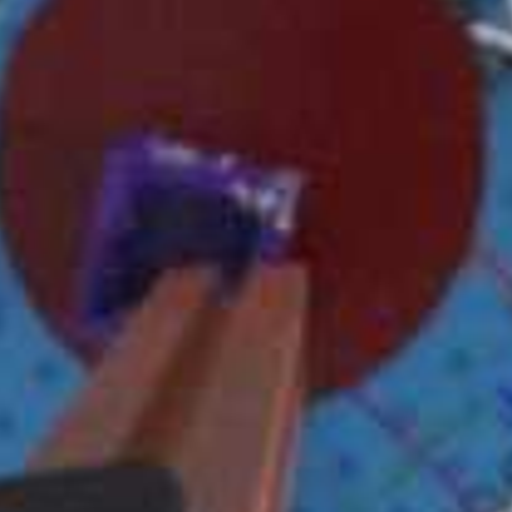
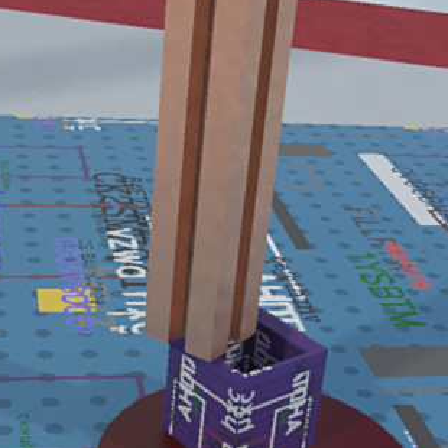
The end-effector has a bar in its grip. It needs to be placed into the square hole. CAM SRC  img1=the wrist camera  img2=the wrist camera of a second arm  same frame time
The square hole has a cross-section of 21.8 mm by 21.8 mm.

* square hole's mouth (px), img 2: x=249, y=338
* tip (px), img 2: x=200, y=333
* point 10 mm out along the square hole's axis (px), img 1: x=170, y=284
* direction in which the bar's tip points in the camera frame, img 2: [-0.09, 0.87, 0.49]
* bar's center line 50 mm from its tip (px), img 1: x=200, y=431
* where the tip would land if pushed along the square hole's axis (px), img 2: x=199, y=338
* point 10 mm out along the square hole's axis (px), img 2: x=253, y=303
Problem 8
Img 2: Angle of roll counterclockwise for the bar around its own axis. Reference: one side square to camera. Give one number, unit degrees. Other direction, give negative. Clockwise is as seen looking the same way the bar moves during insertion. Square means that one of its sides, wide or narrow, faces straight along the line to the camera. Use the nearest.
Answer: -33
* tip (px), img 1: x=236, y=334
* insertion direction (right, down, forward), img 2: [-0.09, 0.87, 0.49]
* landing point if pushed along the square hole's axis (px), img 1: x=237, y=332
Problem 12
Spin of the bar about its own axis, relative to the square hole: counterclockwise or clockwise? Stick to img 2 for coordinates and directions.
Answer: counterclockwise
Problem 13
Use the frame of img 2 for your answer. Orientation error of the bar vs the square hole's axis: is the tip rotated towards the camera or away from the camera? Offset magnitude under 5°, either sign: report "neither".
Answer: neither
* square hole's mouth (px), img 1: x=178, y=271
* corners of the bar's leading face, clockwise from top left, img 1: x=169, y=267, x=304, y=265, x=302, y=400, x=172, y=400
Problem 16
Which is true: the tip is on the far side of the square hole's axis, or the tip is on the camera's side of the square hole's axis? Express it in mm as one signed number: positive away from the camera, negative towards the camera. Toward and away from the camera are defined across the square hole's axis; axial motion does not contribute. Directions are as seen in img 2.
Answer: -3
